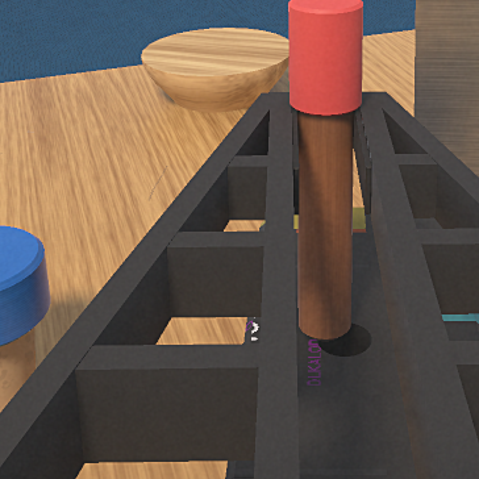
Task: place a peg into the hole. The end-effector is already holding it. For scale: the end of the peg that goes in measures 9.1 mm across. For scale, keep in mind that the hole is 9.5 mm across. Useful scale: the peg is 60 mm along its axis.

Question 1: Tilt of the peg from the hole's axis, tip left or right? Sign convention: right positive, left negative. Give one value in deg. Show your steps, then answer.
Tip at [324, 330]
50 mm back along its center line: [325, 59]
If it were straight, that would be at [319, 59]
The difference has a component of 6.3 px right
At about 6.36 px/mm, that's 6.3 / 6.36 = 1.0 mm
Its top leans asin(1.0 / 50) = 1° that way, so its tip points left
Final answer: -1

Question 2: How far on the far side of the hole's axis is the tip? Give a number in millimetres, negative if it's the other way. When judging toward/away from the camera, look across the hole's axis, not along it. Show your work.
Tip at [324, 330], hole at [344, 339]
Gap along the axis ≈ 0.2 mm
Pushed straight in, it lands at [324, 332]
Its miss has a component of 7.2 px away from the camera
Scale that way ≈ 3.58 px/mm
Offset = 7.2 / 3.58 = 2.0 mm
Final answer: 2.0

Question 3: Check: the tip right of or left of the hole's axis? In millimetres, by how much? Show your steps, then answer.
Tip at [324, 330], hole at [344, 339]
Gap along the axis ≈ 0.2 mm
Pushed straight in, it lands at [324, 332]
Its miss has a component of 19.4 px left
Scale that way ≈ 5.79 px/mm
Offset = 19.4 / 5.79 = 3.4 mm
Final answer: left, 3.4 mm

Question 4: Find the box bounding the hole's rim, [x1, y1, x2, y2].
[317, 322, 371, 356]

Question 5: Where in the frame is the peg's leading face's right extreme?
[341, 331]

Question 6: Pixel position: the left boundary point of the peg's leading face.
[307, 330]

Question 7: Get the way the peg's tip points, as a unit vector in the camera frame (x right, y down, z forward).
[0.01, 0.95, 0.30]
